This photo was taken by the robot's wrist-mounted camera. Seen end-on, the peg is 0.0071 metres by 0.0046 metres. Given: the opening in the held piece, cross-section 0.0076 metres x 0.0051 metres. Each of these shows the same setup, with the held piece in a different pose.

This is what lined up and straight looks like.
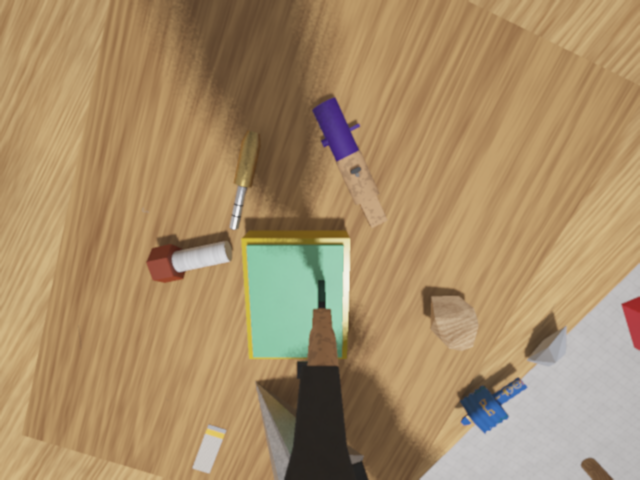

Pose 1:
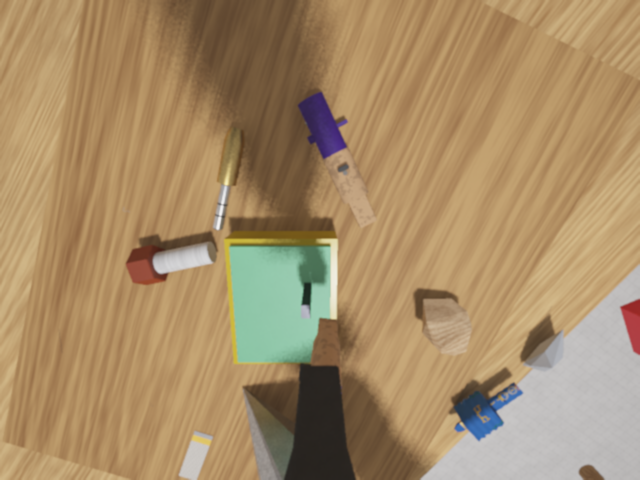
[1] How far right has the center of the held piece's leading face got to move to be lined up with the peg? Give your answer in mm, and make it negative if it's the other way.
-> -11

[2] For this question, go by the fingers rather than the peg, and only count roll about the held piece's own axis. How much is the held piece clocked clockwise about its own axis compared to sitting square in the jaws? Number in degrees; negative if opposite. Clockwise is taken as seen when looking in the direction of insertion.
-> 5

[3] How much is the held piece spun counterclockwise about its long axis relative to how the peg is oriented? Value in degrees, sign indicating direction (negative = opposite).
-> -5

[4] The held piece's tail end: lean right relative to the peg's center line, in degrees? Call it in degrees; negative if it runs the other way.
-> -3

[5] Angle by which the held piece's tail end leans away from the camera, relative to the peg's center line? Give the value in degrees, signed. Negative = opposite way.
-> -5

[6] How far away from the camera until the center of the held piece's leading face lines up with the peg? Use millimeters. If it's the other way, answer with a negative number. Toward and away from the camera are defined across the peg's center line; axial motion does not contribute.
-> -6

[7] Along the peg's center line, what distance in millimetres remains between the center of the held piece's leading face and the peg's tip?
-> 5 mm

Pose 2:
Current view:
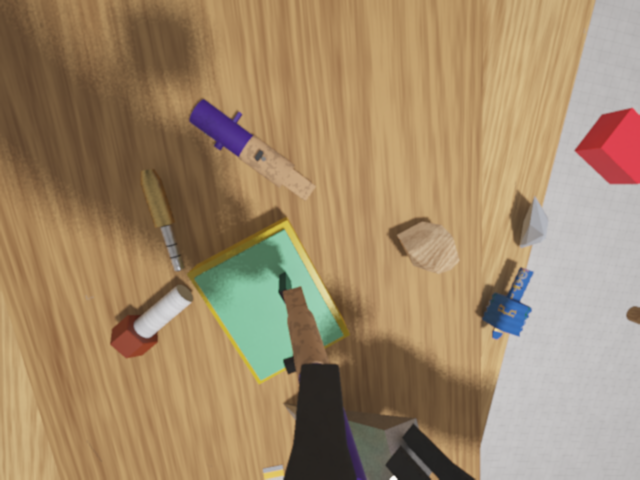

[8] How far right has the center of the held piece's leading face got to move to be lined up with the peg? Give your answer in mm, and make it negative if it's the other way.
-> -5

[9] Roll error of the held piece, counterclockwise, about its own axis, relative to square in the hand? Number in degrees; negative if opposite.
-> 16

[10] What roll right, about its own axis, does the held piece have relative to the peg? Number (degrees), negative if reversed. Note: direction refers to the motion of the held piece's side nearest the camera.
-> 12

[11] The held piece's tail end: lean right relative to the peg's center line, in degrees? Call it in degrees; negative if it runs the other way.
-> 6

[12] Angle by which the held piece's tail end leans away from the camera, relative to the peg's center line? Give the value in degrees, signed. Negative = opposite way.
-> 14

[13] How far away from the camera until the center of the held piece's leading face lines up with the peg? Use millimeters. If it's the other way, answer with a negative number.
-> 2

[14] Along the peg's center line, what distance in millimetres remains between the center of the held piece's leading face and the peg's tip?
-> 8 mm

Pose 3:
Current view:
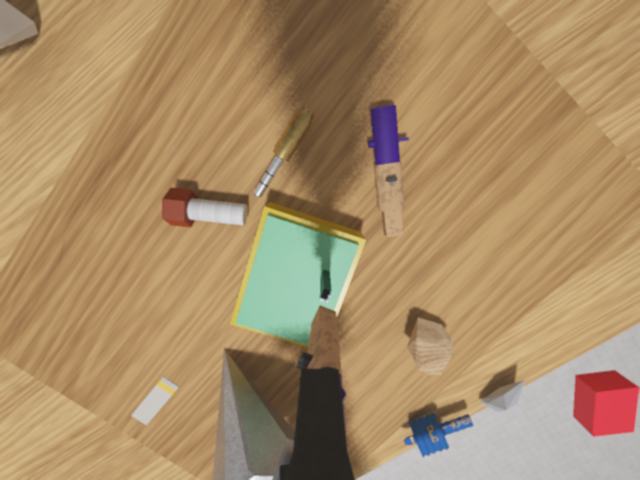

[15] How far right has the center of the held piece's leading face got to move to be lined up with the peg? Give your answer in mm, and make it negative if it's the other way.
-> 1

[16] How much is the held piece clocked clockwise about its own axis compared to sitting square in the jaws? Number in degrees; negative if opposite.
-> 23

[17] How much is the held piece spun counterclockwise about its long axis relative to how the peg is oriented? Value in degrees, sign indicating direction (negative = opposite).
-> -4

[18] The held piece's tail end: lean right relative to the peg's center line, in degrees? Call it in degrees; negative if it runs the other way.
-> -1

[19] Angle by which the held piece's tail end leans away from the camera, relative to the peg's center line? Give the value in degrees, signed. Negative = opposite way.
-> 0

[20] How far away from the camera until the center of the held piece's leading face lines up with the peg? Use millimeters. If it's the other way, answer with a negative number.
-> -4

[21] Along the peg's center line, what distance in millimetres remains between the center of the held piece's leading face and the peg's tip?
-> 17 mm

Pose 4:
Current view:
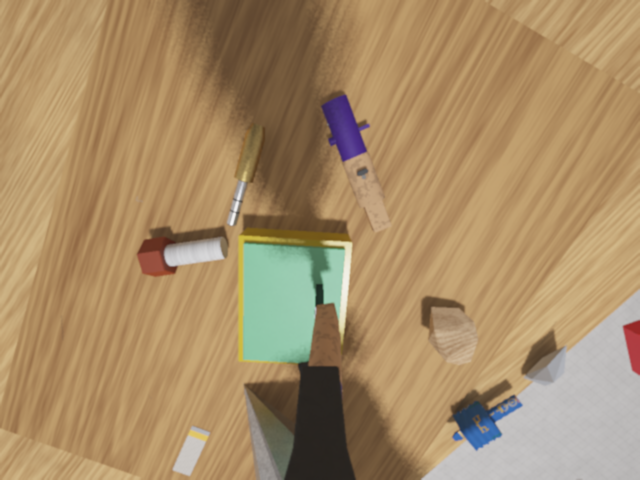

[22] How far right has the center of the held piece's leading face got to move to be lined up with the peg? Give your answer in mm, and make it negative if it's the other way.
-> -4

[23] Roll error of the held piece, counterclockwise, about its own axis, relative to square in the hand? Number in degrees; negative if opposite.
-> 13

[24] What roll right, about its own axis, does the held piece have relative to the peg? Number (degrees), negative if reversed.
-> -17

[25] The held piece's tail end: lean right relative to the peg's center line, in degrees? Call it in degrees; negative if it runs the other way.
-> -3

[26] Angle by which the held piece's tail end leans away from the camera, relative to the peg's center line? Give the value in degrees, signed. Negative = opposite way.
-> 2

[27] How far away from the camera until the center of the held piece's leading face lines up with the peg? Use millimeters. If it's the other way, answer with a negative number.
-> 2

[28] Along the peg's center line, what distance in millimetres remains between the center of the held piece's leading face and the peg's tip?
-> 4 mm

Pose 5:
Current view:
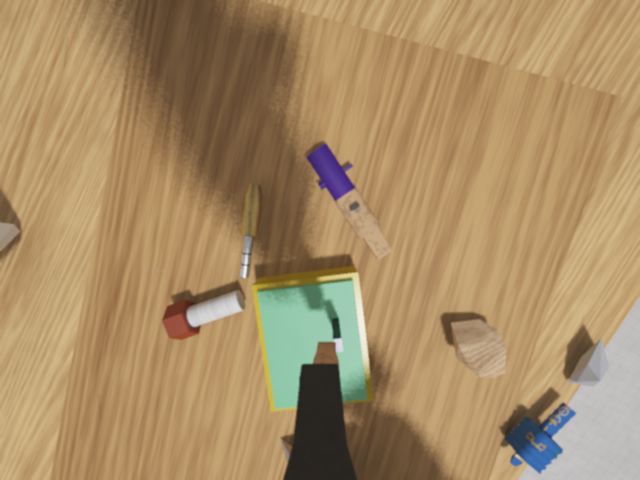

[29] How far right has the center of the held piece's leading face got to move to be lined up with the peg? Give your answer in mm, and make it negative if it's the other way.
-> 6

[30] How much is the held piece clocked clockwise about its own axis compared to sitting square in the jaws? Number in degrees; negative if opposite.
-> 0

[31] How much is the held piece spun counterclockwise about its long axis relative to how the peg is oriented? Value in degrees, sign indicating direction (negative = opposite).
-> -7

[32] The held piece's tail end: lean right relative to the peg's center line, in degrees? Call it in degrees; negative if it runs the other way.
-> -1

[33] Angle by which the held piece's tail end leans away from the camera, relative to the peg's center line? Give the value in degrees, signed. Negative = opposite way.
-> -9

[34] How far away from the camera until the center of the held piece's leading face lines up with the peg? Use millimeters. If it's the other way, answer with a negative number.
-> -1

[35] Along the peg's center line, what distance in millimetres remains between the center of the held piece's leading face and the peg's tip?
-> 7 mm
